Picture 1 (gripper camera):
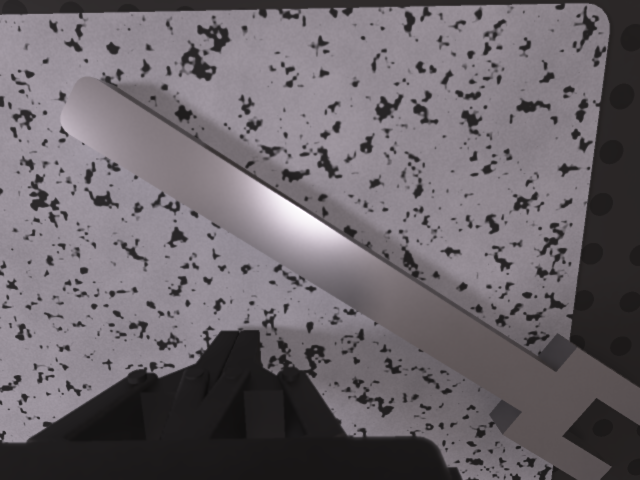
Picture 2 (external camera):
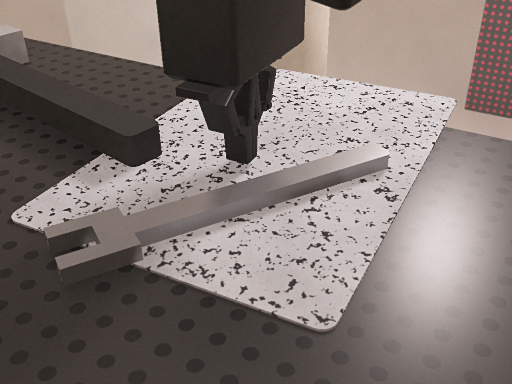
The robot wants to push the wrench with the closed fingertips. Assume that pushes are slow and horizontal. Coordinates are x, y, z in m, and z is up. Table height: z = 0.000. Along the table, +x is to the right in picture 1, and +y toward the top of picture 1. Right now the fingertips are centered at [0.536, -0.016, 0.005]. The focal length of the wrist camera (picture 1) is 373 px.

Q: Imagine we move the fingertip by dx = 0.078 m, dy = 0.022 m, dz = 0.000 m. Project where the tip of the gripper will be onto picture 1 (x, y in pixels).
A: [468, 292]

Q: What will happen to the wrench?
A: It slides along with almost no turn.
